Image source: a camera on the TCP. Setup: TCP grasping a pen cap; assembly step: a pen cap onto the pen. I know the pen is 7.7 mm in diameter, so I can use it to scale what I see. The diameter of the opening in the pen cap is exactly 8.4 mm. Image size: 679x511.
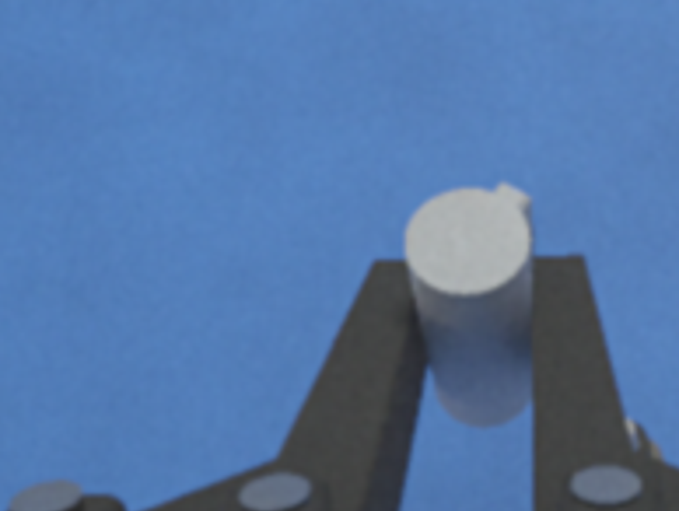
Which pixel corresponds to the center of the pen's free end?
(624, 427)
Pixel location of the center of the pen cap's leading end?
(485, 382)
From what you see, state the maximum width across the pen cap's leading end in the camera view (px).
101 px
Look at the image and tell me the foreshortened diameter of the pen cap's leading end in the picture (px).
90 px
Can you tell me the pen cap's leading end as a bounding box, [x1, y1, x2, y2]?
[434, 338, 535, 429]
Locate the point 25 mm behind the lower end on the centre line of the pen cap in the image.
(470, 266)
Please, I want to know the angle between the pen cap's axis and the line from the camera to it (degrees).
26.8°
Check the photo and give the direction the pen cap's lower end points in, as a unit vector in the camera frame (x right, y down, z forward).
[0.02, 0.53, 0.85]
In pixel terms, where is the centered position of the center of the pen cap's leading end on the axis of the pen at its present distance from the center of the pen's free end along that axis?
(628, 389)
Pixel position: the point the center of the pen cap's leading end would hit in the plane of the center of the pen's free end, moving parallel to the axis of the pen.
(490, 420)
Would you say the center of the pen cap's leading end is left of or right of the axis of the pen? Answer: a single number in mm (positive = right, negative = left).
-16.3
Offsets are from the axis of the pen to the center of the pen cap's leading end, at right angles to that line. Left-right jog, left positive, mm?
-16.3 mm
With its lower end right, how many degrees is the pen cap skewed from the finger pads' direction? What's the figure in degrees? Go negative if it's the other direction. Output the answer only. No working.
0.0
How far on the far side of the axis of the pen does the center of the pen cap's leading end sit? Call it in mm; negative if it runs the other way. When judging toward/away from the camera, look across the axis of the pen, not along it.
1.0
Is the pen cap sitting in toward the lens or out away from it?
out
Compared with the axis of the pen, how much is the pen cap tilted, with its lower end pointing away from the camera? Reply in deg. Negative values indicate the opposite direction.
0.0
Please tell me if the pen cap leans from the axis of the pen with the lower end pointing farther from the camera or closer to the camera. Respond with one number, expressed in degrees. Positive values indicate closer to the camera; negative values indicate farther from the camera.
0.0
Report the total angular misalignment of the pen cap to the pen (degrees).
0.0°
